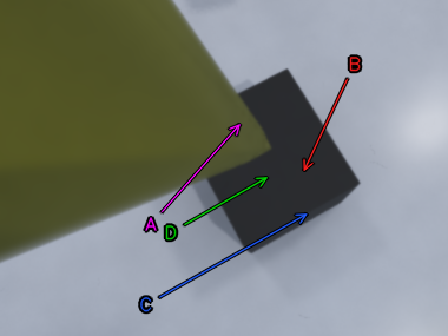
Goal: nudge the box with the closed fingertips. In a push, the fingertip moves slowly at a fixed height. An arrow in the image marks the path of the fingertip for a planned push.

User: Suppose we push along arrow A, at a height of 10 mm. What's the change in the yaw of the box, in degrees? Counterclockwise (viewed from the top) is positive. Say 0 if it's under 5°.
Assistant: -36
